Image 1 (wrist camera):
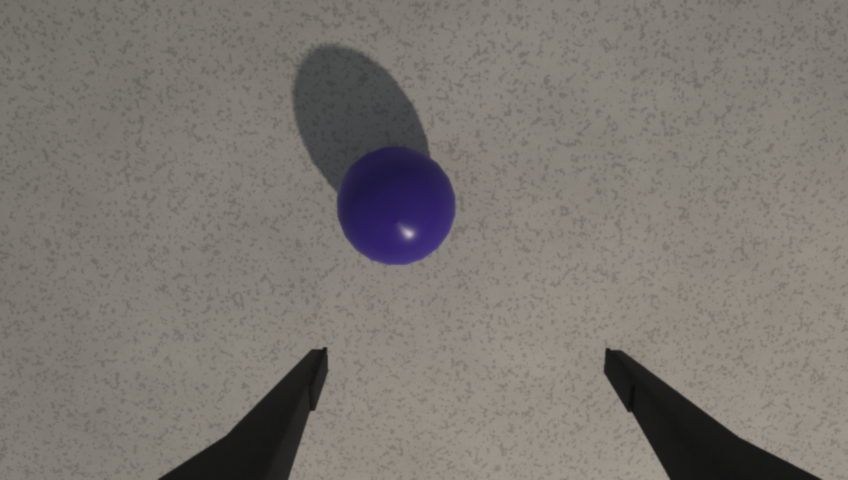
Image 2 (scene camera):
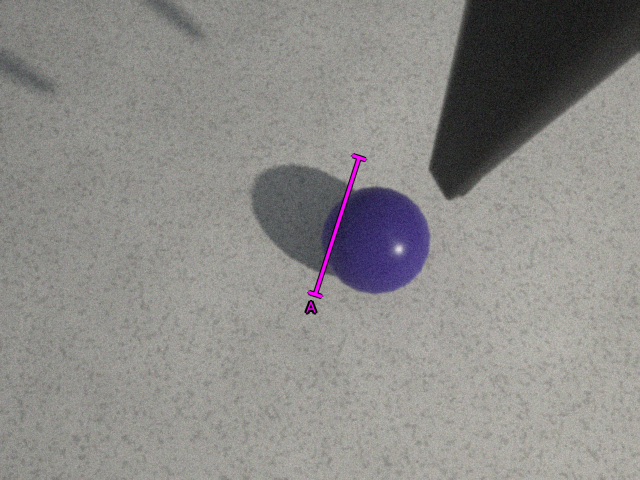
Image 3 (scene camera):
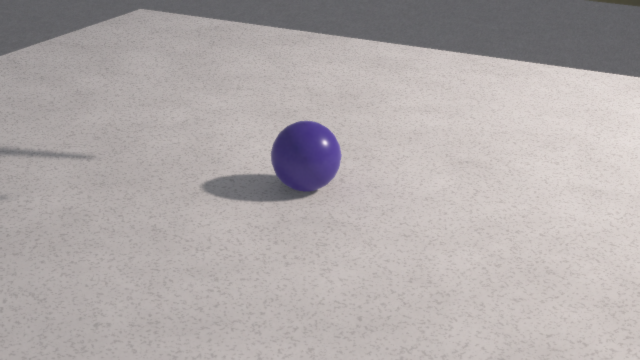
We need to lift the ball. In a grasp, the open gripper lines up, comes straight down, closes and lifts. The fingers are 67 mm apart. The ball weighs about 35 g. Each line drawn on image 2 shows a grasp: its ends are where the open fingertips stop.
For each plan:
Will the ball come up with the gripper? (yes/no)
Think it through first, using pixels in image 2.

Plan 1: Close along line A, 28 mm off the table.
Open fingertips: (315, 294) and (359, 157)
Way in: clear.
The fingers overlap it by 15 mm from their tips.
They meet a corner or a slope.
That's too steep for friction to hold.
Answer: no
